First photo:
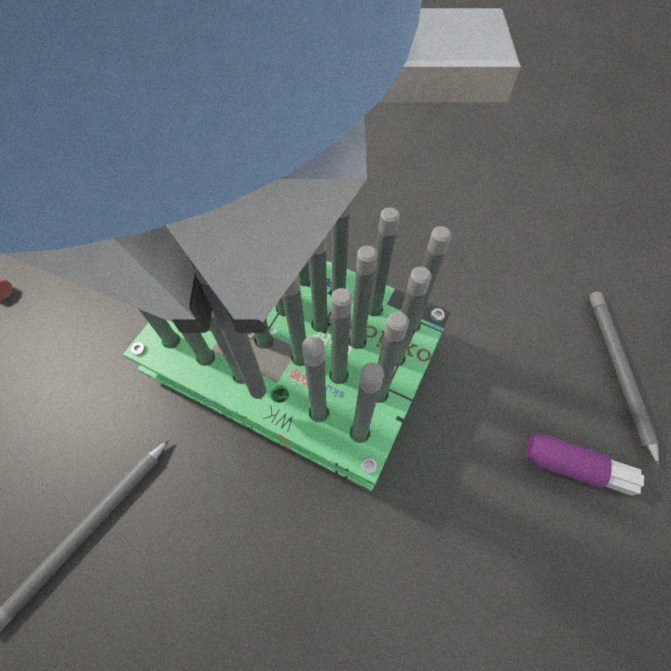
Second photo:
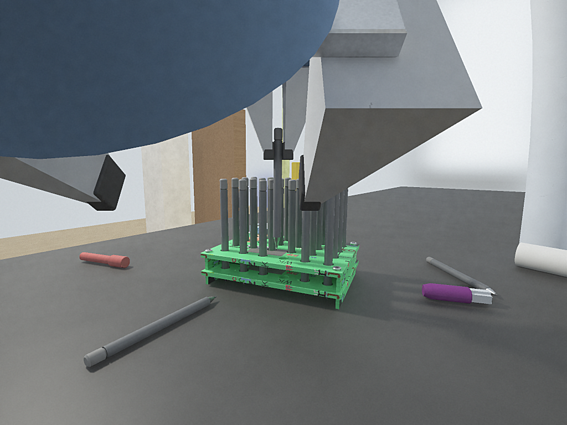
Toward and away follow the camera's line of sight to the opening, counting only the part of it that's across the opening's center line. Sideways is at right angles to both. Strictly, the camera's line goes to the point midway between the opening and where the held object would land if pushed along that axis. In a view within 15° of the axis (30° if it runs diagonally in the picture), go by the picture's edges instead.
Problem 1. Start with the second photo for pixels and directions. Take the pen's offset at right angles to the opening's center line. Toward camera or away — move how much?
7.2 mm away from the camera.

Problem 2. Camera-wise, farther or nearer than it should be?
Nearer

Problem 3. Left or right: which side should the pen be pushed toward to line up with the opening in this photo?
right

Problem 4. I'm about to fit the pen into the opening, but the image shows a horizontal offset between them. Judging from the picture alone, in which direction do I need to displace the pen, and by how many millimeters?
Right, 6.0 mm.
